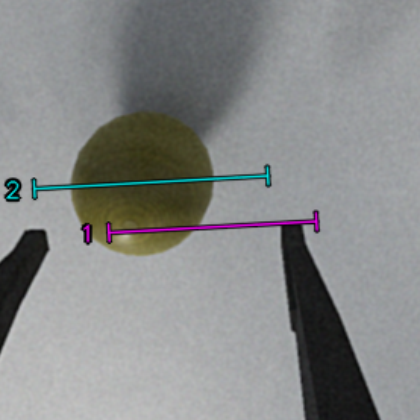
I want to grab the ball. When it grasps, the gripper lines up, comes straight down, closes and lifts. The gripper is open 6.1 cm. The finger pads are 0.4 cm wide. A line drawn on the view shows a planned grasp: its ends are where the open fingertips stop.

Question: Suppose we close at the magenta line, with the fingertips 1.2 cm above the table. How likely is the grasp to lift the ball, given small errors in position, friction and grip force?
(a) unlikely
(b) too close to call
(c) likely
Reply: a
